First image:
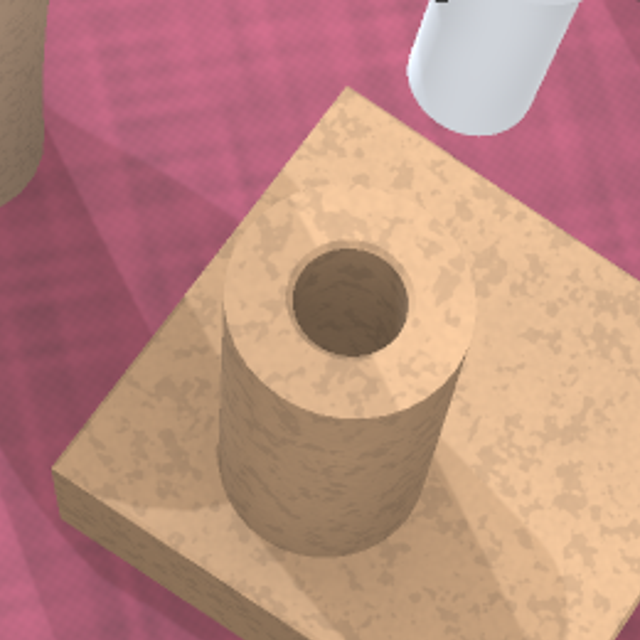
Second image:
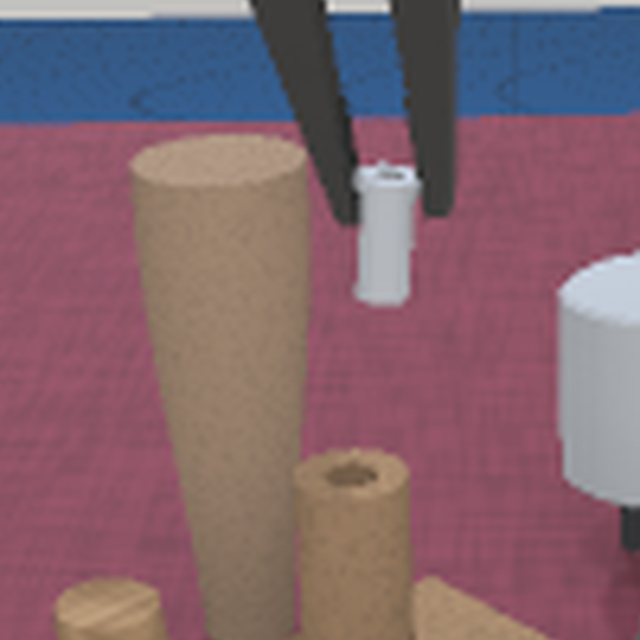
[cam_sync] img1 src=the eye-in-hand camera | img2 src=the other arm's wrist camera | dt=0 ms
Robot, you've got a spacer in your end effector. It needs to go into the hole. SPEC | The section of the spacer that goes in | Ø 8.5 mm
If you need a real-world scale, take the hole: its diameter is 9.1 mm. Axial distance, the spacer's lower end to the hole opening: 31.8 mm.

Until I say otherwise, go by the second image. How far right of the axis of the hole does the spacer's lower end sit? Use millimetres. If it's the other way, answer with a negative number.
6.5
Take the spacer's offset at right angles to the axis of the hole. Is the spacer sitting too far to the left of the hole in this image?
No
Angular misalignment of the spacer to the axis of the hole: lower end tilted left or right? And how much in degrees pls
6 degrees left
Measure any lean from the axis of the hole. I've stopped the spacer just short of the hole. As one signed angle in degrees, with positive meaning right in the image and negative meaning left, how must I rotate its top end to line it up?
-6°
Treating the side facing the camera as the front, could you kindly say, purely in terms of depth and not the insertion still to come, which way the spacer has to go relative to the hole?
Toward the front
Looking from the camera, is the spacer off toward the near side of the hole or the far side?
Far side
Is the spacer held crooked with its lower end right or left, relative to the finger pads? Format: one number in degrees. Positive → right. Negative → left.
-14
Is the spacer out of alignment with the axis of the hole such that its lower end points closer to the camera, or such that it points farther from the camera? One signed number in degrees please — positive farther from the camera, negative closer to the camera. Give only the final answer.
-1
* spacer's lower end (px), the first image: (471, 77)
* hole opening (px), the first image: (351, 299)
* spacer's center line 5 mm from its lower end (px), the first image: (487, 38)
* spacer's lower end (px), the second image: (381, 295)
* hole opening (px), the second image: (350, 474)
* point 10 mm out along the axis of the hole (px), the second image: (348, 420)
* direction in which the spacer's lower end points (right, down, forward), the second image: [-0.06, 0.98, 0.20]
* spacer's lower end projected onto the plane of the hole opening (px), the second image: (388, 469)
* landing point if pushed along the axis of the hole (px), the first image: (425, 264)
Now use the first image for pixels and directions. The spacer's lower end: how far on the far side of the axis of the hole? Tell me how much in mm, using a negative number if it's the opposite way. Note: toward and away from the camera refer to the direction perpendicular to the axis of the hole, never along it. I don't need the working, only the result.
4.3
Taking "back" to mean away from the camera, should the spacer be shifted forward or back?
forward
